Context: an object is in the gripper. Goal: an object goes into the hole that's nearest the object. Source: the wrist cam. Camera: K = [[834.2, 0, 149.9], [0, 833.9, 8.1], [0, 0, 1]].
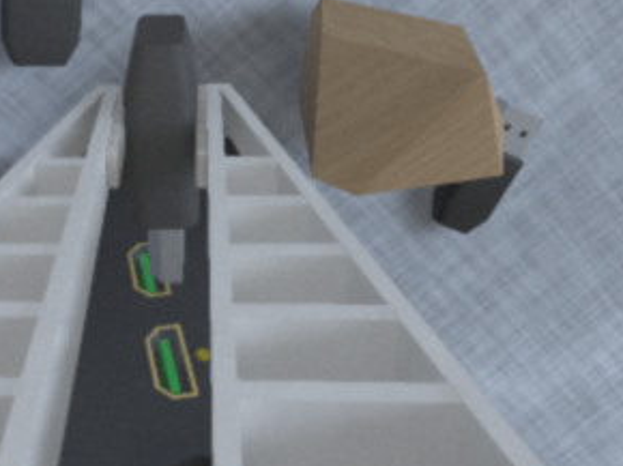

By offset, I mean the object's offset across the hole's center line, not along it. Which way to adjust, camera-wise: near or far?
Far.
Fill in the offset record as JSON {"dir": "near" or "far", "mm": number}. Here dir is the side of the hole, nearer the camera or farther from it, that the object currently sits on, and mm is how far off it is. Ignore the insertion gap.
{"dir": "near", "mm": 3.1}
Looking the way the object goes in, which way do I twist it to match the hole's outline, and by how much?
Counterclockwise, 12°
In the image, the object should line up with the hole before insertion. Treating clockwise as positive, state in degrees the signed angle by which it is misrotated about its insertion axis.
+12°
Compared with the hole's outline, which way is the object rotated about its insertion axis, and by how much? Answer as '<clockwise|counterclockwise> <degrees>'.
clockwise 12
